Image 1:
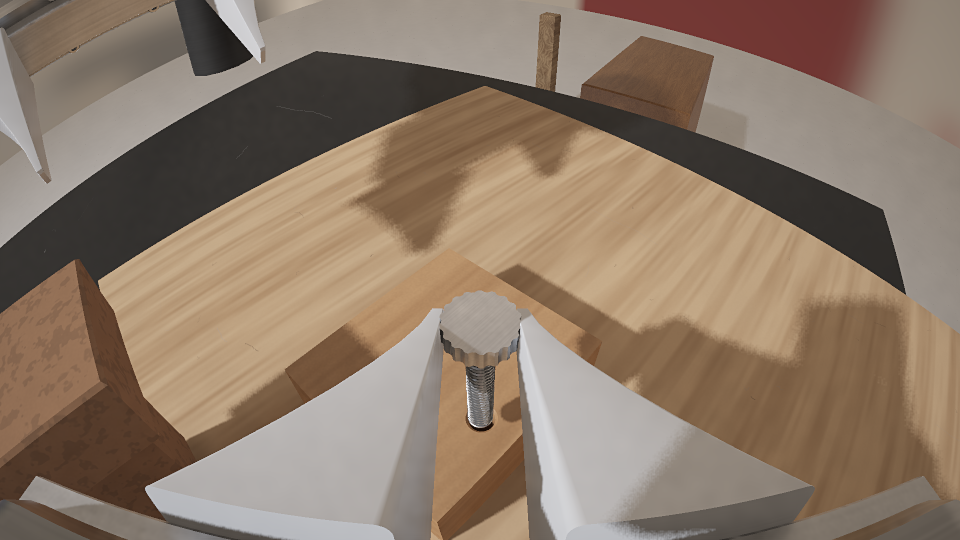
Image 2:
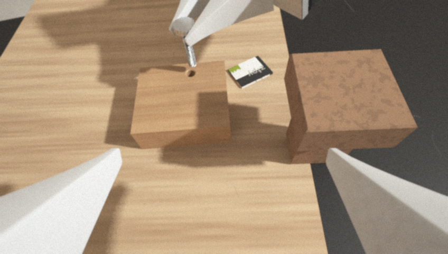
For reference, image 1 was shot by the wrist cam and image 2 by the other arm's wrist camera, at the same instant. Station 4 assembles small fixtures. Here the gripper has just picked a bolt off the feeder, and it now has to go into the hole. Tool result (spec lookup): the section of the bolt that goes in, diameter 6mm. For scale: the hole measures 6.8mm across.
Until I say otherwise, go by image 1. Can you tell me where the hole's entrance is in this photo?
(481, 418)

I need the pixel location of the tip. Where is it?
(480, 417)

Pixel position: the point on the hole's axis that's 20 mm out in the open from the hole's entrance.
(482, 375)

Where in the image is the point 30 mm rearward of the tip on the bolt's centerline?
(480, 340)

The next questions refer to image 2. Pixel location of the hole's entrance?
(190, 73)

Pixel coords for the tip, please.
(192, 64)

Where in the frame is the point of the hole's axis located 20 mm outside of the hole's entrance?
(185, 53)

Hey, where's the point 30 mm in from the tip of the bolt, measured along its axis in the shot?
(185, 31)

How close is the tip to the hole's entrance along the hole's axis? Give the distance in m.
0.0070 m

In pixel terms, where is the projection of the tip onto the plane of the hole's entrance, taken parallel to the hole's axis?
(194, 70)

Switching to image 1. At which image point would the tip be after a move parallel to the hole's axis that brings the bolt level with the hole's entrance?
(480, 430)

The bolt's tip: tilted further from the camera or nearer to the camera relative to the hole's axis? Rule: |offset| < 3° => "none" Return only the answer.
none

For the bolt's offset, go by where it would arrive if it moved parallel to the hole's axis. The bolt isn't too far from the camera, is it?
No, it isn't.
